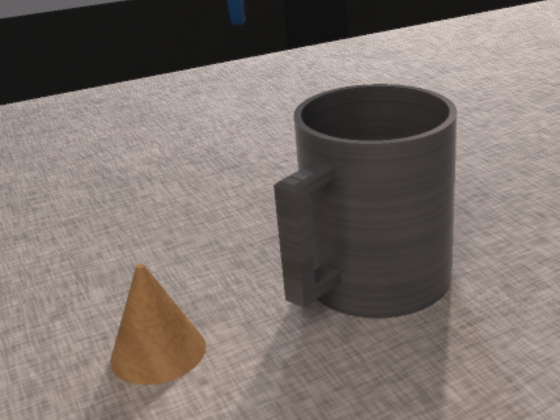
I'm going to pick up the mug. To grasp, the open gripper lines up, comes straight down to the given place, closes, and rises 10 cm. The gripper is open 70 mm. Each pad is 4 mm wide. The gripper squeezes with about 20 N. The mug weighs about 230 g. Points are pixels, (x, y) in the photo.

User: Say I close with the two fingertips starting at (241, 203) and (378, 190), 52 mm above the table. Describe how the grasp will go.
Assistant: It's held firmly, and lifts cleanly.
